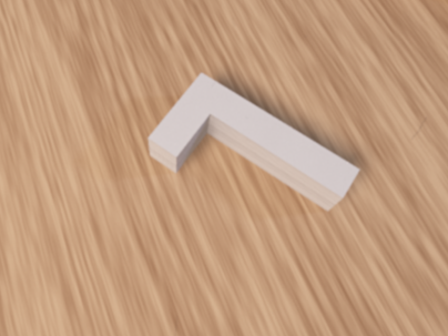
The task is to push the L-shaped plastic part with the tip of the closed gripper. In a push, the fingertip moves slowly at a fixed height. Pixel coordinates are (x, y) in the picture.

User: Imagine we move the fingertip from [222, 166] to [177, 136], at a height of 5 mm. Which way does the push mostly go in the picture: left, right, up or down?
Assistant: left

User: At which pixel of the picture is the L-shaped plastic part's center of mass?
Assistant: [243, 139]

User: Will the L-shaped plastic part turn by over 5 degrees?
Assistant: Yes
